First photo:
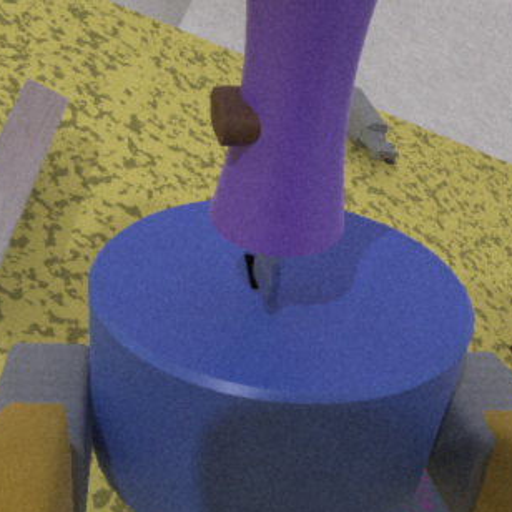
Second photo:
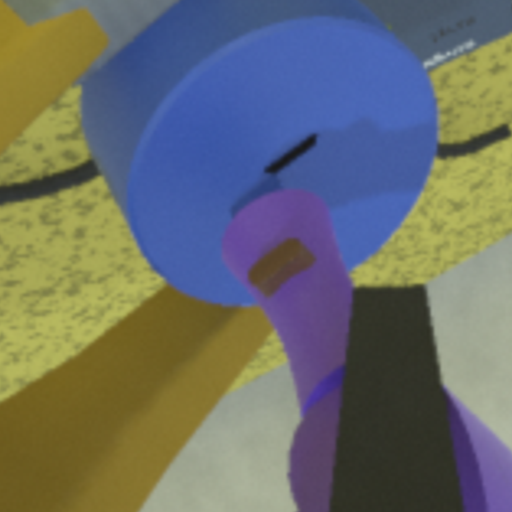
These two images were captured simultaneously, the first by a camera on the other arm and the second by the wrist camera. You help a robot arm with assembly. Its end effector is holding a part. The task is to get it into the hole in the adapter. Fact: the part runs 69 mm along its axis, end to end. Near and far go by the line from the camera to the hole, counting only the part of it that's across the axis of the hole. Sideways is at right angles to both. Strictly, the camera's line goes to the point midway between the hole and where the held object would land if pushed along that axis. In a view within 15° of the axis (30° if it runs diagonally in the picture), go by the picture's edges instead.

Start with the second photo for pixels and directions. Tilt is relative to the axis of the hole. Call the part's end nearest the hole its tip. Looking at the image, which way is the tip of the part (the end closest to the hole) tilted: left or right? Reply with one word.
right

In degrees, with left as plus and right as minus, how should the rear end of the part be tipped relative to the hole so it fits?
-4°

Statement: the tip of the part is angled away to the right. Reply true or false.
true

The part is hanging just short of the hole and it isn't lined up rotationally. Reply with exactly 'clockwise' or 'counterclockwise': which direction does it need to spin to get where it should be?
clockwise

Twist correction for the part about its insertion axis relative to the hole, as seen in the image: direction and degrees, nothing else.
clockwise 6°

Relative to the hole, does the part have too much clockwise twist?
No.

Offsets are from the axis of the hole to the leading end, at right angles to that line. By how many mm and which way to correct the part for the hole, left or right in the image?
6 mm right

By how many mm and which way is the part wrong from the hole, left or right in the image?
6 mm left

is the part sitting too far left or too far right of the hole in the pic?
too far left
